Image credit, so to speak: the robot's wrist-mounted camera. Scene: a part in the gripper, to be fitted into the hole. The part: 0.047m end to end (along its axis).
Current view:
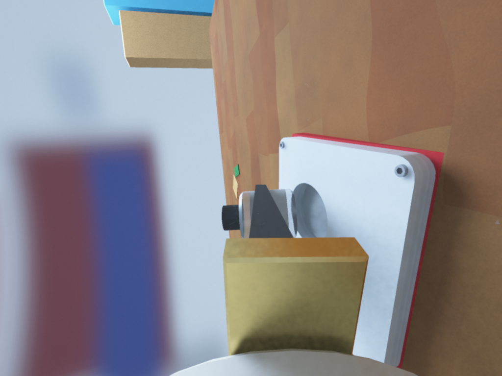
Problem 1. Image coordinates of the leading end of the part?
(294, 213)
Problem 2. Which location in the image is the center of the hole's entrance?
(307, 213)
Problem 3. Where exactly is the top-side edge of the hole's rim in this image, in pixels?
(300, 183)
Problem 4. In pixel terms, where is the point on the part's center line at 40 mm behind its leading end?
(233, 217)
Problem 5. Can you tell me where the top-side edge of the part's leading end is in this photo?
(292, 191)
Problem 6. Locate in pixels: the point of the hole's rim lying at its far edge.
(292, 216)
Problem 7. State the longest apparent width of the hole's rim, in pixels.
63 px
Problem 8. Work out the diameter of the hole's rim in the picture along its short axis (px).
34 px
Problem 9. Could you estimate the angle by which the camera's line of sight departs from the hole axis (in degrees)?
58°
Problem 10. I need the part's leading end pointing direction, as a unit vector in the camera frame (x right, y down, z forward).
[1.00, -0.07, -0.07]
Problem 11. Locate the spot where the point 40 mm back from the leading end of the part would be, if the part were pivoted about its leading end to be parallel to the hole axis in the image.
(236, 225)
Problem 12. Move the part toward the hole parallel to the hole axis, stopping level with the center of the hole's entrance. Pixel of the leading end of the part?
(304, 211)
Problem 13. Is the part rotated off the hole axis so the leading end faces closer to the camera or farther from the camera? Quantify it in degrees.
Closer, 24°
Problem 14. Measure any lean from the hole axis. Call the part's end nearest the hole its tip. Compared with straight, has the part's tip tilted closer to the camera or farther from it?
Closer to the camera.
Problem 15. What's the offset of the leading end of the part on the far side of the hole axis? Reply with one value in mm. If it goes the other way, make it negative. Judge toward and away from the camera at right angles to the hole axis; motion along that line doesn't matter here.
3
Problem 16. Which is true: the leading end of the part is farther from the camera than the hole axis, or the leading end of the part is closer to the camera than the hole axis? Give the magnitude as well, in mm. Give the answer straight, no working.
Farther, 3 mm
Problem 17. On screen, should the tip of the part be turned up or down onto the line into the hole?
up
